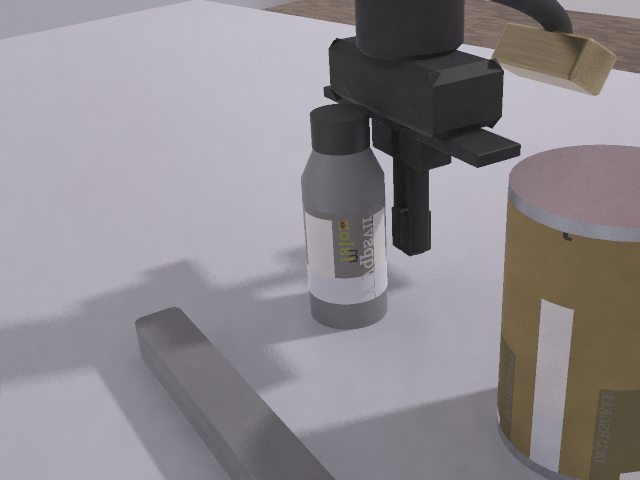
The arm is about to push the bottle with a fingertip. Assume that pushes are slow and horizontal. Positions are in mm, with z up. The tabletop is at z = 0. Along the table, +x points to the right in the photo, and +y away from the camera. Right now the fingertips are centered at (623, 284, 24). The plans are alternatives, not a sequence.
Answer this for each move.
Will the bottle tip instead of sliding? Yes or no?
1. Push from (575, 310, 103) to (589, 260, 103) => Yes
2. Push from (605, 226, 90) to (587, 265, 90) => Yes
